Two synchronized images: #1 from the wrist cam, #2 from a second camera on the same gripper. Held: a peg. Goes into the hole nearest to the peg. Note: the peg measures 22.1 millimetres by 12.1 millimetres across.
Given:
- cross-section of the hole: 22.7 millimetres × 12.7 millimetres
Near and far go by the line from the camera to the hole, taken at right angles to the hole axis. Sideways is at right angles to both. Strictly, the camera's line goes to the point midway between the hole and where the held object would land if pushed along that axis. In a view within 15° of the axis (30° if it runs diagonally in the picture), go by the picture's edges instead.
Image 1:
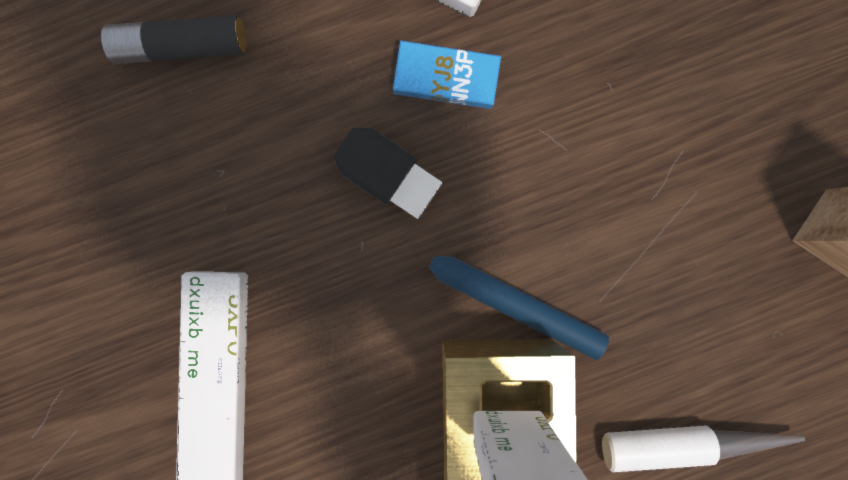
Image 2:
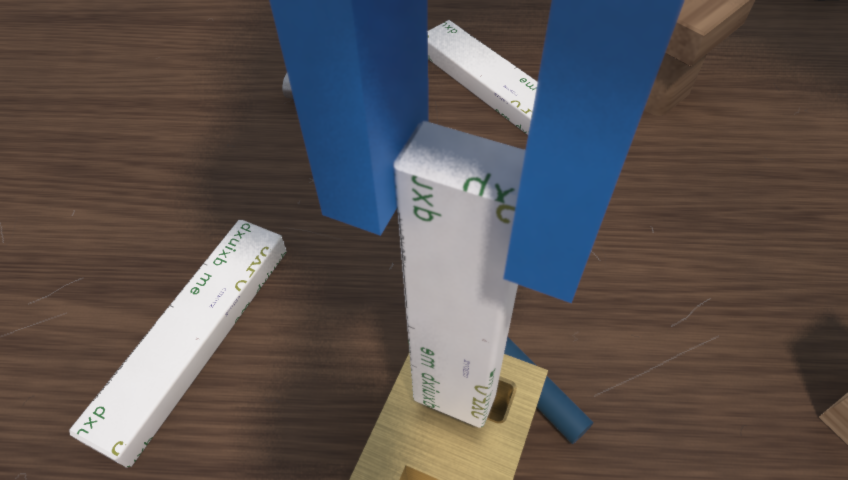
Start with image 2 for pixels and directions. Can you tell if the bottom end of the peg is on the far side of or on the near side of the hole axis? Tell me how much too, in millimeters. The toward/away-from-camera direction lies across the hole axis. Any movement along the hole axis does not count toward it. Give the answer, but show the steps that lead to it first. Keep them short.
Image 2: tip at (454,397), hole at (473,389)
Image 1: tip at (507,428), hole at (516,402)
Let g be the gap along the axis, d the offset away from image 2's camera, and s the offset to the right in image 2
s ≈ -5.5 mm
In image 2 it looks -3.1 mm out along the axis: 0.37 g + 0.93 d + 0.04 s = -3.1
In image 1 it looks 5.8 mm out along the axis: 0.29 g - 0.93 d + 0.23 s = 5.8
Solving: g = 6.3 mm, d = -5.6 mm
So: near side, 5.6 mm
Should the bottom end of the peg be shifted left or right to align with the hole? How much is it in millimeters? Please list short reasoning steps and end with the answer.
Tip at (454,397), hole at (473,389)
Gap along the axis ≈ 6.4 mm
Pushed straight in, it lands at (453,404)
Its miss has a component of 18.1 px left
Scale that way ≈ 3.28 px/mm
Offset = 18.1 / 3.28 = 5.5 mm
So: right, 5.5 mm
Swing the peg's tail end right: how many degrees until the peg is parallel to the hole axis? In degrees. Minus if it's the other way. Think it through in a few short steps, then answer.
Tip at (454,397)
50 mm back along its center line: (459,313)
If it were straight, that would be at (460,316)
The difference has a component of 1.2 px left
At about 4.39 px/mm, that's 1.2 / 4.39 = 0.3 mm
Its tail end leans asin(0.3 / 50) = 0° that way
So: 0
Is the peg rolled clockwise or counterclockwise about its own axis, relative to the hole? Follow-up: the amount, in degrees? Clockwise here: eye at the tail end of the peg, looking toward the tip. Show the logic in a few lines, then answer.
Across its tip, its midline runs from (423,384) to (485,410)
Matched to the hole, that would run from (423,384) to (486,409)
So it's rolled about 1° clockwise
So: clockwise, 1°
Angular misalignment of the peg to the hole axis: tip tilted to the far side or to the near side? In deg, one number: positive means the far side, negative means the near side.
-1
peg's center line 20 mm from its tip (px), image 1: (516,449)
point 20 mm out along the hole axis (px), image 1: (526,419)
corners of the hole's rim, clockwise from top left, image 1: (482,383), (550,382), (551,420), (482,421)
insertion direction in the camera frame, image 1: [0.00, 0.00, 1.00]
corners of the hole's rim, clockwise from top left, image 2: (446,358), (515,384), (502,422), (431,394)
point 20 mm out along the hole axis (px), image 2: (477,362)
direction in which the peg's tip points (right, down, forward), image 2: [0.02, 0.59, 0.81]
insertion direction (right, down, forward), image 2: [0.01, 0.58, 0.82]
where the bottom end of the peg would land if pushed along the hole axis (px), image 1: (505,422)
